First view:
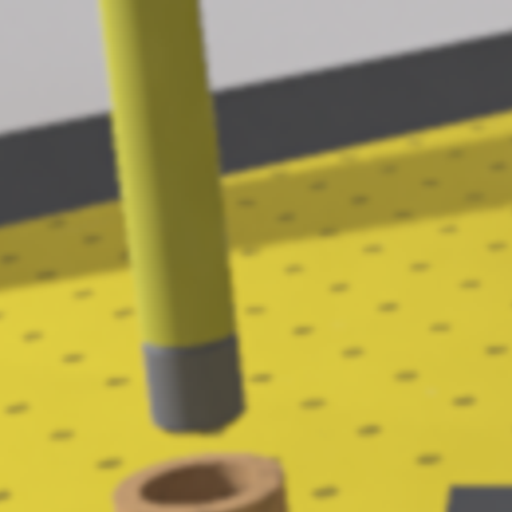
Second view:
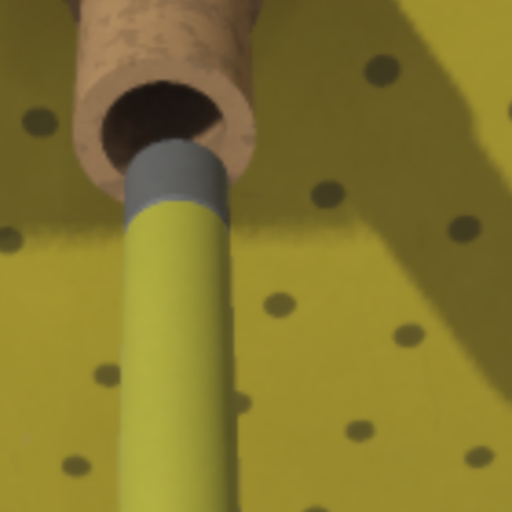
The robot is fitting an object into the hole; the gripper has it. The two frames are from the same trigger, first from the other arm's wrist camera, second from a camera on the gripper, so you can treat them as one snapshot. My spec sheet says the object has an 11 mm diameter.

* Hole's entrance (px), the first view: [199, 483]
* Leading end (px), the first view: [200, 421]
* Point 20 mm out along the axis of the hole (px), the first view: [178, 321]
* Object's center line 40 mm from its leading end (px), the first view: [160, 86]
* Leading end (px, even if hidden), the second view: [176, 177]
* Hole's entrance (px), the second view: [164, 136]
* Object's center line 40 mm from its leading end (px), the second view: [178, 443]
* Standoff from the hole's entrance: 7 mm
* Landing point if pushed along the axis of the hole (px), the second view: [176, 136]
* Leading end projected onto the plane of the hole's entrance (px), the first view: [207, 479]
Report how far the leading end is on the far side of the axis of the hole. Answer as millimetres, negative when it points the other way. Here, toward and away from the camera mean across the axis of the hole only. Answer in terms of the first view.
1
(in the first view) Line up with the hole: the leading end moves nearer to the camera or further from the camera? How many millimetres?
Nearer, 1 mm
